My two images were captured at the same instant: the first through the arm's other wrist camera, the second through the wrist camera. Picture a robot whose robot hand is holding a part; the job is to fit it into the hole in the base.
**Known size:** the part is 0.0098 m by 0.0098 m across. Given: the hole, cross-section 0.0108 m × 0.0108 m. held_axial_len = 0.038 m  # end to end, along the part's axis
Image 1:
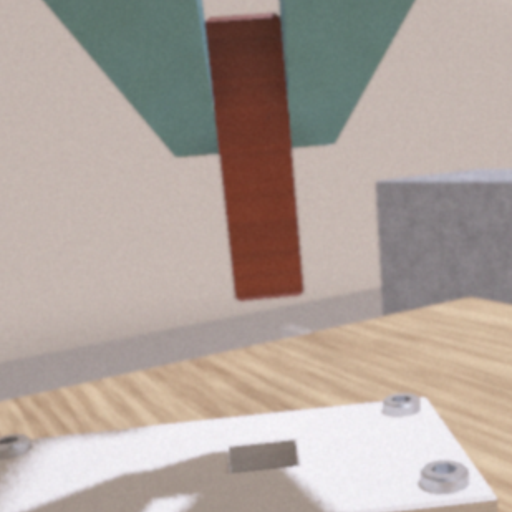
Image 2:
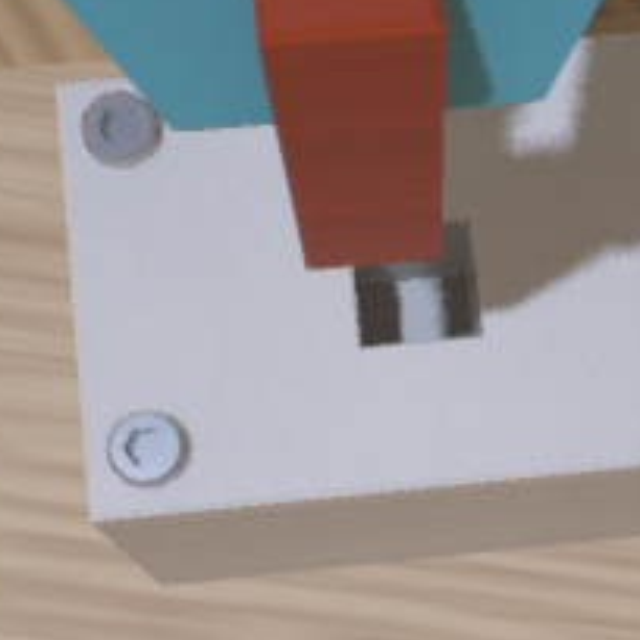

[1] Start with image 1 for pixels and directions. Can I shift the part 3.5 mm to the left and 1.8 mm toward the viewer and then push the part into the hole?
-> Yes. It's already straight, so go ahead.
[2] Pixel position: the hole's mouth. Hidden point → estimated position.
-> (262, 454)
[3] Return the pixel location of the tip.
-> (269, 293)
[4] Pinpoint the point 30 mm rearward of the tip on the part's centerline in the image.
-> (248, 79)
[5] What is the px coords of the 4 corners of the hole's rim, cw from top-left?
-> (228, 445), (295, 438), (299, 465), (226, 473)
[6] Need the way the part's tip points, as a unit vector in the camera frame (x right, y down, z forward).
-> [0.08, 0.96, 0.26]
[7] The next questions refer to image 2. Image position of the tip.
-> (368, 204)
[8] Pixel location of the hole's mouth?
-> (415, 281)
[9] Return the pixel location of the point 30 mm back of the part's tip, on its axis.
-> (349, 13)
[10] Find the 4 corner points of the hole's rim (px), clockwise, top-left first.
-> (348, 229), (470, 217), (483, 334), (360, 346)
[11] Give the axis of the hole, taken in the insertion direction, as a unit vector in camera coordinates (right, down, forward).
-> [-0.04, 0.15, 0.99]
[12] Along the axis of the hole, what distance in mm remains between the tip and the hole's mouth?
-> 24.7 mm
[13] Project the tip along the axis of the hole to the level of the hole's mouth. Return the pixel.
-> (378, 305)
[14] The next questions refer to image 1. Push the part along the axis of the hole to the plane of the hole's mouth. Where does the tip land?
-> (284, 447)
